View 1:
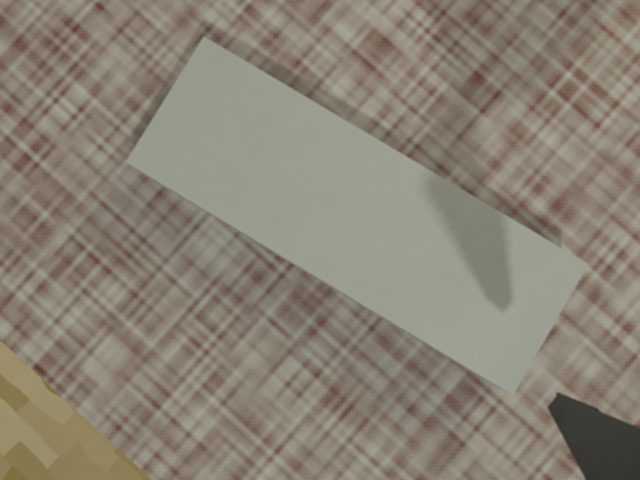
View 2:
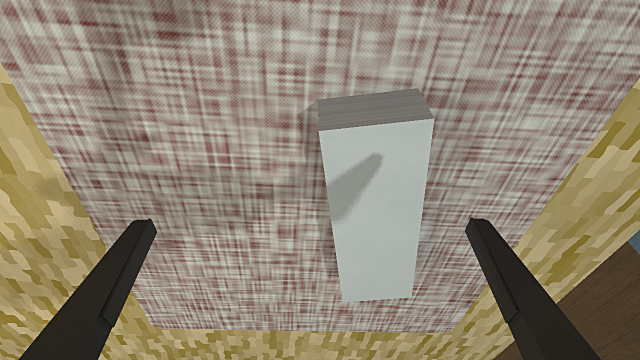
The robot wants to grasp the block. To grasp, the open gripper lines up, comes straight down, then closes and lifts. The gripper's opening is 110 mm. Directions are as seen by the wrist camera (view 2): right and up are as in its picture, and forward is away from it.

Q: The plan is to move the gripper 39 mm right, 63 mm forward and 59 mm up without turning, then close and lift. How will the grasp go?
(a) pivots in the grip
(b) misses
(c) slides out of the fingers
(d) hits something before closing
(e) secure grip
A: c

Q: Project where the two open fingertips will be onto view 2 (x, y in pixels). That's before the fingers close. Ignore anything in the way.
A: (285, 99) and (487, 100)

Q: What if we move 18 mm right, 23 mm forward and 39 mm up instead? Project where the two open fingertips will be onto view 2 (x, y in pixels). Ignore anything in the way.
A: (224, 123) and (484, 124)

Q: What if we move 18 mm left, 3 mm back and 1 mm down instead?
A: (97, 228) and (419, 227)

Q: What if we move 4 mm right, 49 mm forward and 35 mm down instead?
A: (212, 282) and (432, 280)

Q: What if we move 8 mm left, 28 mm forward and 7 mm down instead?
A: (169, 231) and (421, 230)

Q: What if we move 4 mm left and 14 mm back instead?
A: (117, 231) and (472, 229)

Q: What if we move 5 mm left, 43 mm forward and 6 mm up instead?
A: (188, 200) and (417, 199)

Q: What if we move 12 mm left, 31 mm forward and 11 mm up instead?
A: (162, 189) and (411, 189)
